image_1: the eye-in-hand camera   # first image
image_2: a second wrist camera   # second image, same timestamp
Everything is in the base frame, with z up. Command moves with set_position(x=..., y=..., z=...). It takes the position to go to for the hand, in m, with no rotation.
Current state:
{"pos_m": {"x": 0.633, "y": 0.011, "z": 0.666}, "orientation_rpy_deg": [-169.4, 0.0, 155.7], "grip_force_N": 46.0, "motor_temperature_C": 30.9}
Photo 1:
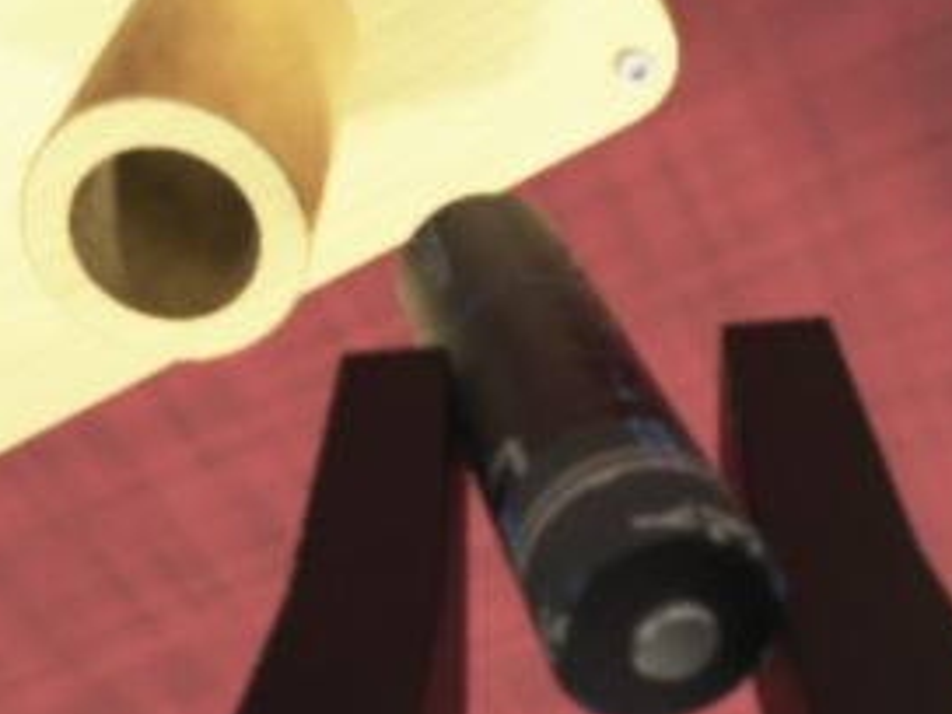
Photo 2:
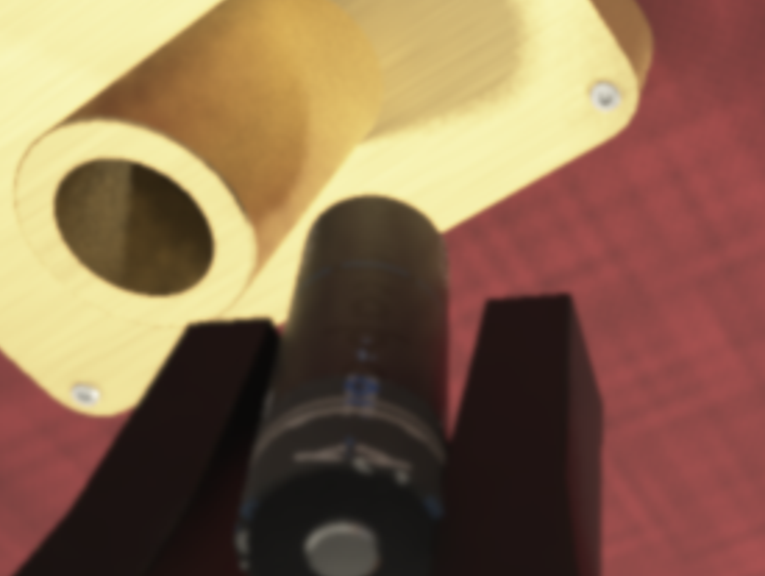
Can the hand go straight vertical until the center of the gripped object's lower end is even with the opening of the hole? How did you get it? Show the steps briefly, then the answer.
Now at {"x": 0.633, "y": 0.011, "z": 0.666}
Move by {"x": 0.000, "y": 0.000, "z": -0.005}
x: 0.633 + 0.000 = 0.633
y: 0.011 + 0.000 = 0.011
z: 0.666 - 0.005 = 0.661
So: set_position(x=0.633, y=0.011, z=0.661)
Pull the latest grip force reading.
46.0 N
